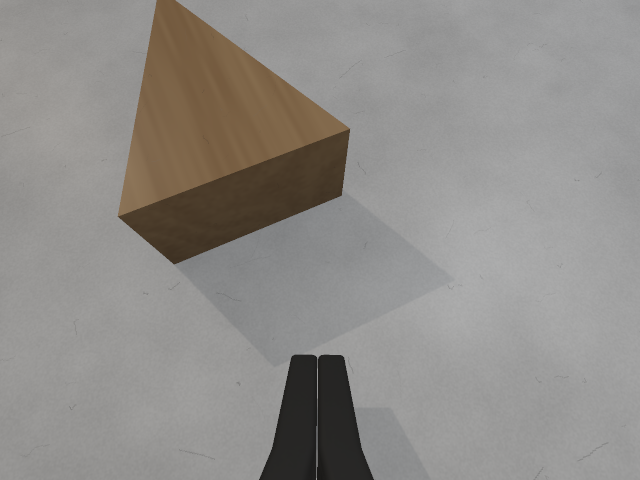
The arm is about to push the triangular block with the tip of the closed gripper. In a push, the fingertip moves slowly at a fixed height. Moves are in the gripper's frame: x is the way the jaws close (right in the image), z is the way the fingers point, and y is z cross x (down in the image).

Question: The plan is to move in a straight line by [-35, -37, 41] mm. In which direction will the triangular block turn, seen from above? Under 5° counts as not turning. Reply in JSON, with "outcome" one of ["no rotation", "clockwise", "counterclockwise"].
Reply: {"outcome": "clockwise"}
